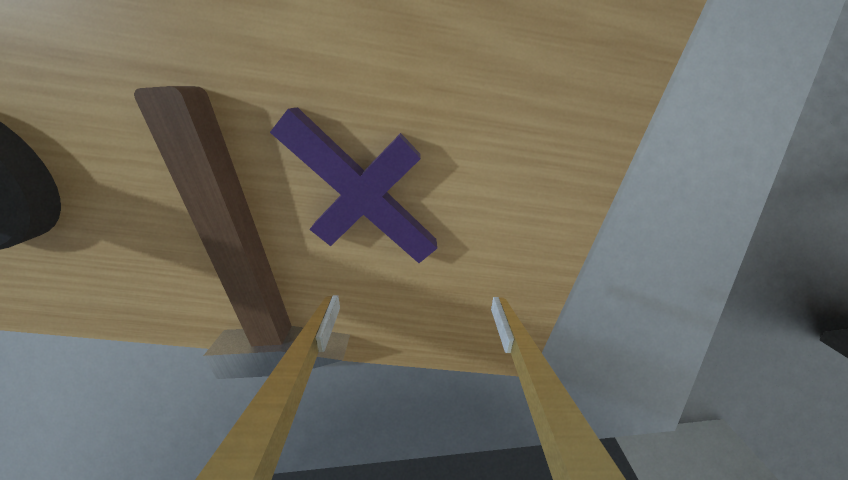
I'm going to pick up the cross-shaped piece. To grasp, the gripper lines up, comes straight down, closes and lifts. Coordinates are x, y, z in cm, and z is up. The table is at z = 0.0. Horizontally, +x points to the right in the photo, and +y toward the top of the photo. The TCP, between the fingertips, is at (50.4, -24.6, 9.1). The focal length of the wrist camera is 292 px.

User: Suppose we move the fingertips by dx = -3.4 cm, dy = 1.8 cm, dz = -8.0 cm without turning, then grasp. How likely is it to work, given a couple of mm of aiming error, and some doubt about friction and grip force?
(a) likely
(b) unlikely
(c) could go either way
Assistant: c
